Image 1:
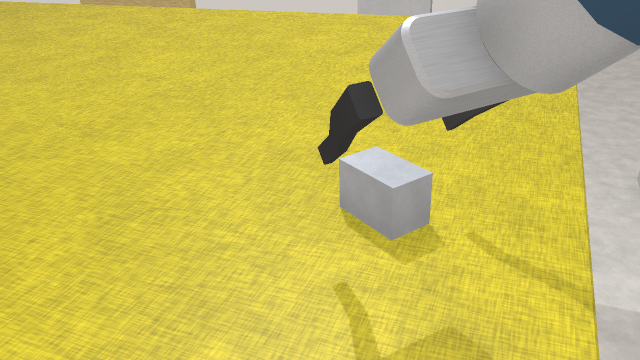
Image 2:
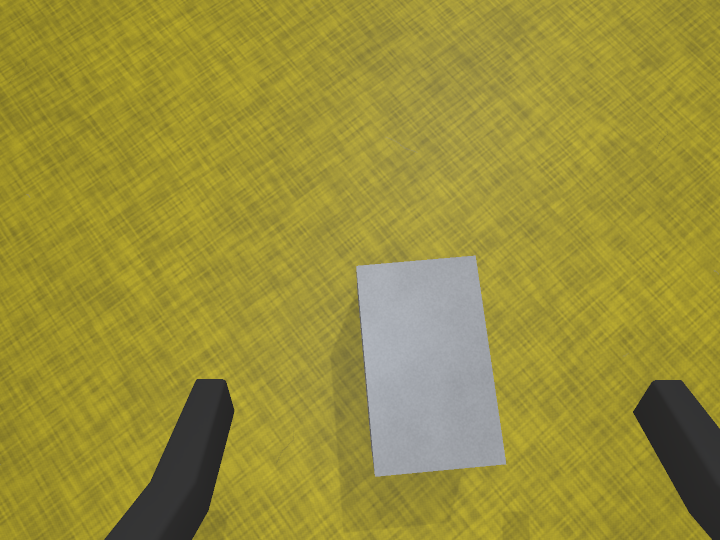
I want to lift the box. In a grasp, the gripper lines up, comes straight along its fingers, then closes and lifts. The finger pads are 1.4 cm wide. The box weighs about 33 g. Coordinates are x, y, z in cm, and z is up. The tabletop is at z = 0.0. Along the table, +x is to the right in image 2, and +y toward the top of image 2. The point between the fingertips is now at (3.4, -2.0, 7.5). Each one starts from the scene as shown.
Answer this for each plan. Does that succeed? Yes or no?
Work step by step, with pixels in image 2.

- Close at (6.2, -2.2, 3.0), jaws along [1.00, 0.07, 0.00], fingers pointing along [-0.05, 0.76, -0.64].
Open fingertips: (342, 404) and (640, 384)
Their height above the table: 3.0 cm
Way in: clear.
The fingers overlap it by 2.7 cm from their tips.
Width at the pads: 4.5 cm
Once gripped, the pads press on it about 5° from head-on.
Weight: about 33 g
Center of mass: (418, 361)
The pads can hold that.
Answer: Yes

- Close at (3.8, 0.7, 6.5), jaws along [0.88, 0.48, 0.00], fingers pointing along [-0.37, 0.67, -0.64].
Open fingertips: (278, 389) and (591, 215)
Their height above the table: 6.5 cm
Way in: clear.
Between the pads: nothing. They close 1.7 cm to the side of it.
Answer: No

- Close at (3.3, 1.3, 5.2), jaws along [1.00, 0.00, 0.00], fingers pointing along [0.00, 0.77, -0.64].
Open fingertips: (252, 287) and (579, 288)
Their height above the table: 5.2 cm
Way in: clear.
The fingers overlap it by 0.1 cm from their tips.
They meet a corner or a slope.
That's too steep for friction to hold.
Answer: No
